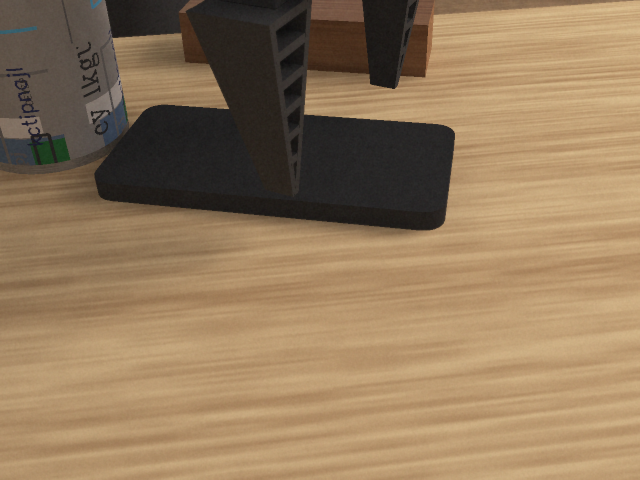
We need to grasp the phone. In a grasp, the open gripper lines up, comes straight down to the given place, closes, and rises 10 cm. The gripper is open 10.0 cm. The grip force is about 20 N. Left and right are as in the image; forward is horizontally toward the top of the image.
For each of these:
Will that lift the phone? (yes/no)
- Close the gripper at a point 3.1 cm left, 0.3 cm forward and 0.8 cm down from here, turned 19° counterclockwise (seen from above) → no
